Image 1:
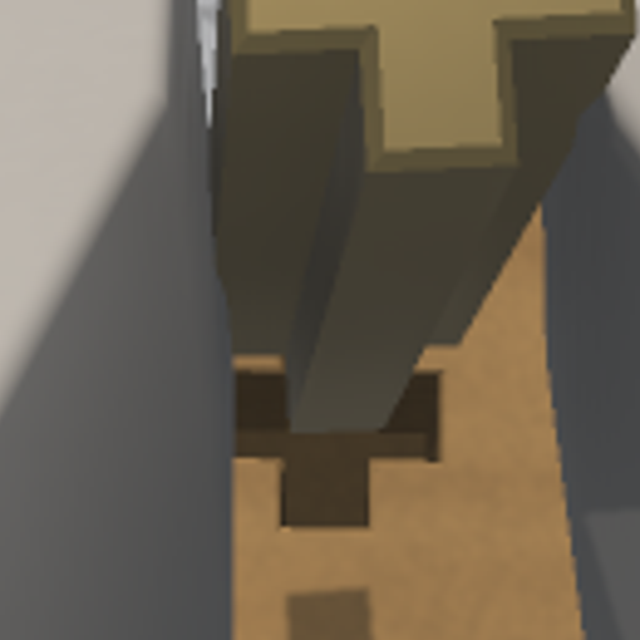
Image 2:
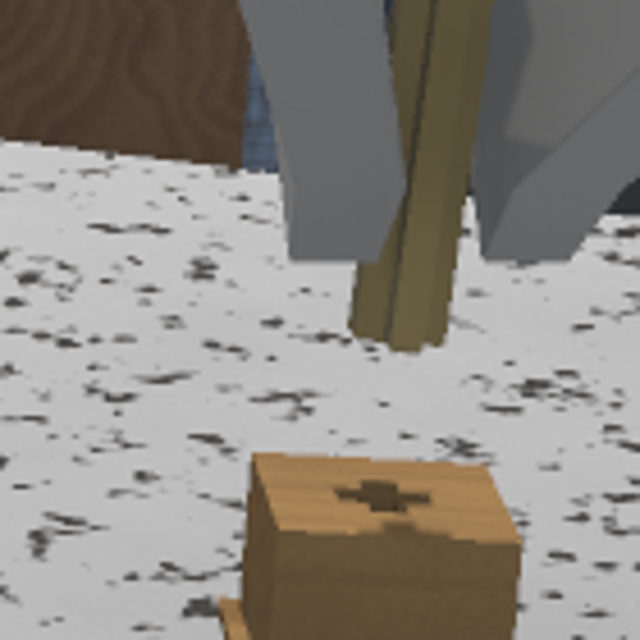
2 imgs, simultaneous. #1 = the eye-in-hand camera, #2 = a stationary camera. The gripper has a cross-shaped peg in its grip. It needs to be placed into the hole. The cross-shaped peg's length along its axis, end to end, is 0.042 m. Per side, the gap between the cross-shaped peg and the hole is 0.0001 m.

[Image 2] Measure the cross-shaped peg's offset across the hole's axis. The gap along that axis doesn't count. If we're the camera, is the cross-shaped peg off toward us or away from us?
away from us

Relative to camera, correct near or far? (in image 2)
Near

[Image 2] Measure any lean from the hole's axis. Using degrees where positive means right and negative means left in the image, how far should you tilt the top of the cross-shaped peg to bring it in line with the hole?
-3°

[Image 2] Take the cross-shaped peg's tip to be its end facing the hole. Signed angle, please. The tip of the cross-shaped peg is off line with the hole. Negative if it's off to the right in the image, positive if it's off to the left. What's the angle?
3°

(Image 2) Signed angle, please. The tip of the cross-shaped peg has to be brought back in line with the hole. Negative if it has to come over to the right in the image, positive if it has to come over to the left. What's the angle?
-3°
